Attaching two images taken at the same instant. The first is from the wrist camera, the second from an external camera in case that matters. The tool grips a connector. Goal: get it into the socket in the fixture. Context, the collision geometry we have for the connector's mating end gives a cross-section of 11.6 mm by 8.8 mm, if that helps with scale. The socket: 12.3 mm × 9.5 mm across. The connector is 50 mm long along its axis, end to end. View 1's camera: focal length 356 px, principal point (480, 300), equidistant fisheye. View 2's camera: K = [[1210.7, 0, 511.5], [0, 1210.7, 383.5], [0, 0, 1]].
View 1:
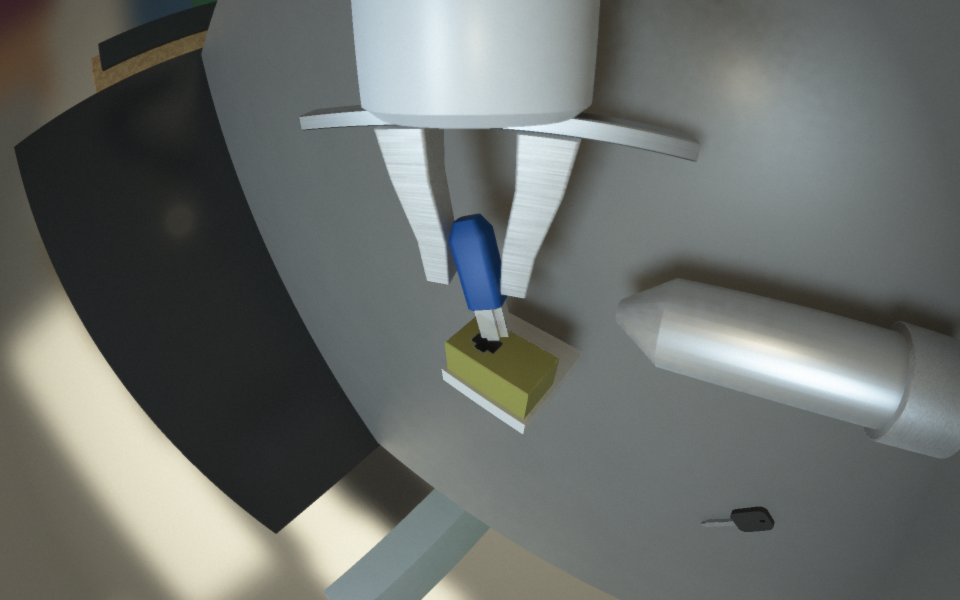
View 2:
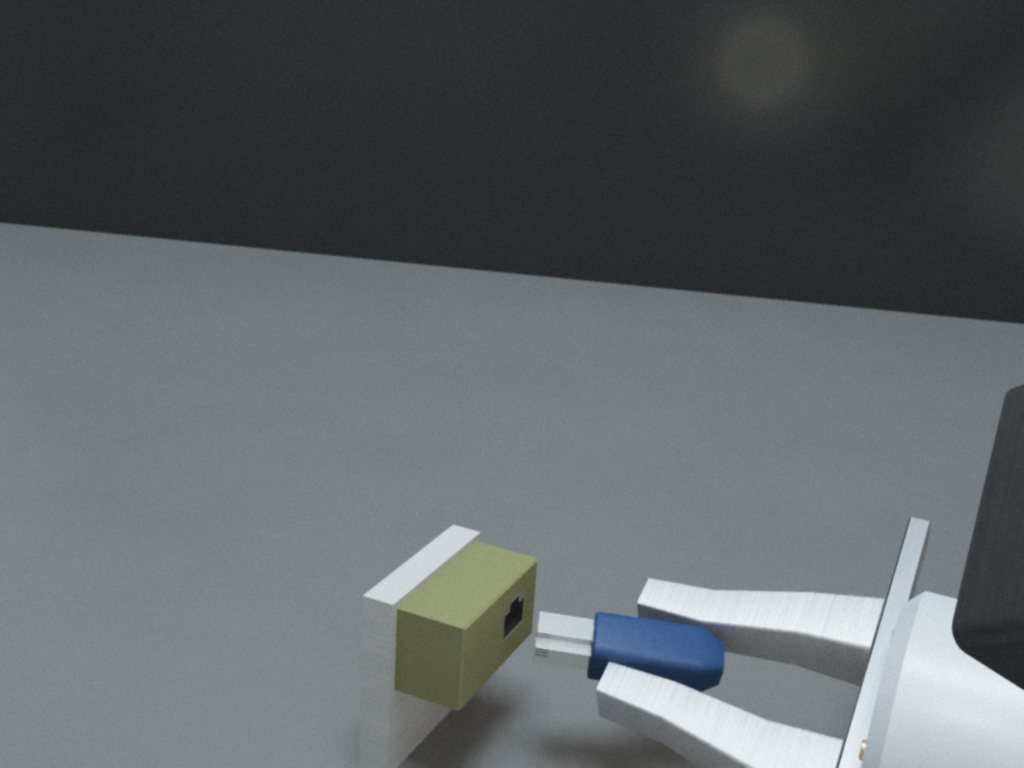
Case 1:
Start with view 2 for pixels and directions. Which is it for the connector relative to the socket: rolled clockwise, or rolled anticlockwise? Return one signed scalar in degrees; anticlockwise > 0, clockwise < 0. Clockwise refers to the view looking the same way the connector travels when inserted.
23
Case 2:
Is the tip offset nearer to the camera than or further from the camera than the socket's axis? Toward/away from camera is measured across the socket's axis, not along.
nearer
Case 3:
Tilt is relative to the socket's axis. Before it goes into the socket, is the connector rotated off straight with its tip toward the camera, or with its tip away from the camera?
It's rotated with its tip toward the camera.
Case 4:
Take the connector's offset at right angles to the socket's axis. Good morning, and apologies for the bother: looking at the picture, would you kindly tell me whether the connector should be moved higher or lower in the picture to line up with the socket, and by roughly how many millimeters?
Higher, by 3 mm
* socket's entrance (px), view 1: (487, 341)
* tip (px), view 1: (497, 333)
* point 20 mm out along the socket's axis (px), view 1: (487, 308)
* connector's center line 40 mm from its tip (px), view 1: (473, 242)
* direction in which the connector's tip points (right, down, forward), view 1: [0.24, 0.88, 0.41]
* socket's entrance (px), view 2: (513, 618)
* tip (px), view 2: (535, 636)
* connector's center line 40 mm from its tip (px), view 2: (684, 659)
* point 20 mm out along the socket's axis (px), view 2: (580, 638)
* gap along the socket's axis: 9 mm
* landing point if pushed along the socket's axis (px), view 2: (505, 626)
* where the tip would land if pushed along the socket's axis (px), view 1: (496, 347)
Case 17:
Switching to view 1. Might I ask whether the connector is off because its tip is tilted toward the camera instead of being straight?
Yes
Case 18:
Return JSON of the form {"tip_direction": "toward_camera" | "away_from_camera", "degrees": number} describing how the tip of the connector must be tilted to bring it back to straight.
{"tip_direction": "away_from_camera", "degrees": 16}
